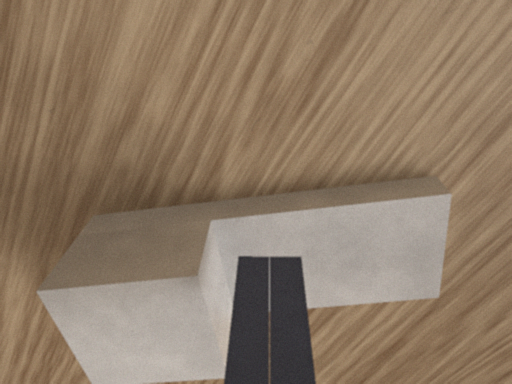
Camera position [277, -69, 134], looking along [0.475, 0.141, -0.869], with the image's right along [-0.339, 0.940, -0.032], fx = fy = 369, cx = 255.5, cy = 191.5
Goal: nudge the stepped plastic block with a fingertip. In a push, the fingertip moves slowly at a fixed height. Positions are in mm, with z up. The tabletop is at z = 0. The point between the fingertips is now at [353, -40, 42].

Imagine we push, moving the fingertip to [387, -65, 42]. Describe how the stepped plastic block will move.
It slides, and turns counterclockwise by about 10° (seen from above).

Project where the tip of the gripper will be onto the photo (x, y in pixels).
[170, 315]

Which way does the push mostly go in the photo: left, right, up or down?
left

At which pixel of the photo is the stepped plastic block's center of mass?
[216, 276]

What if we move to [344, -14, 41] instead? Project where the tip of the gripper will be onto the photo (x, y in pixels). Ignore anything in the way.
[353, 268]
